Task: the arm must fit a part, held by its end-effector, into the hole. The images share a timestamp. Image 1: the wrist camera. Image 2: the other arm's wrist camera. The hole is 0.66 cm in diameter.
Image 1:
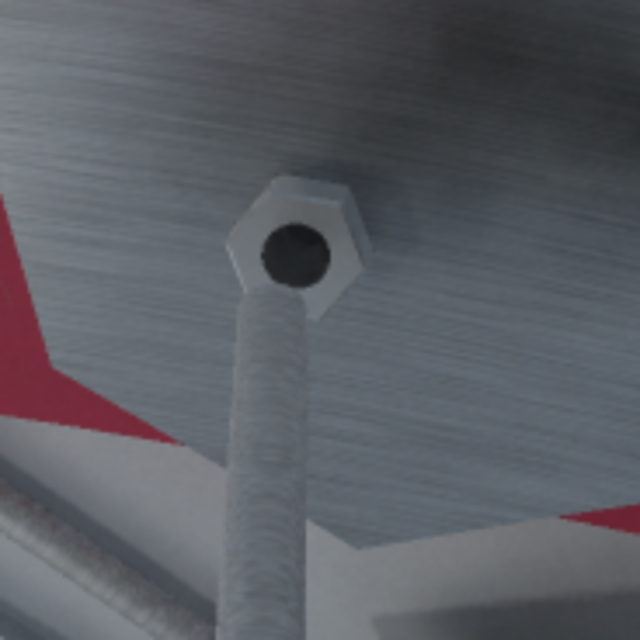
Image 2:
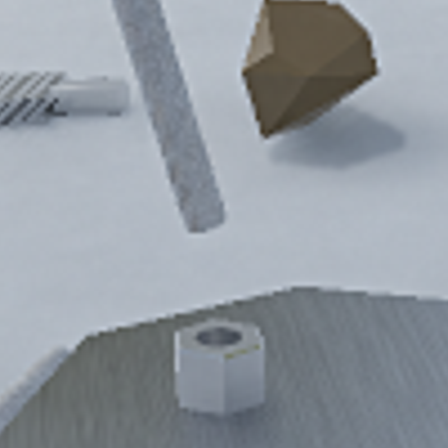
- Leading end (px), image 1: (272, 313)
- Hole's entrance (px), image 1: (296, 256)
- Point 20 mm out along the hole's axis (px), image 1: (274, 309)
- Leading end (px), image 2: (206, 221)
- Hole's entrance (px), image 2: (218, 337)
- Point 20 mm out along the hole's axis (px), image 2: (213, 203)
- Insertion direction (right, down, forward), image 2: [0.05, 0.96, 0.26]
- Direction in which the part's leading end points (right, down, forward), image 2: [0.29, 0.88, 0.37]
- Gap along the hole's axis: 17.3 mm
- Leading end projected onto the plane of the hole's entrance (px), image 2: (210, 336)
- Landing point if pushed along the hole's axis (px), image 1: (291, 267)
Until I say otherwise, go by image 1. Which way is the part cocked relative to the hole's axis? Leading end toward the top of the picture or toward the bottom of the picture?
Up
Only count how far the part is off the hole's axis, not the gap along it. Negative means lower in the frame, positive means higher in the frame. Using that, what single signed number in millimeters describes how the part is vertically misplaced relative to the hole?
-1.1 mm
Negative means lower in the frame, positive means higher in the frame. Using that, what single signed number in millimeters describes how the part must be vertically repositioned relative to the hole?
+1.1 mm
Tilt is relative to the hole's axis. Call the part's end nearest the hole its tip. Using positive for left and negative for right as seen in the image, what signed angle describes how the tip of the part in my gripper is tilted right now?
5°
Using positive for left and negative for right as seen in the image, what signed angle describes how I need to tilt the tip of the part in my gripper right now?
-5°
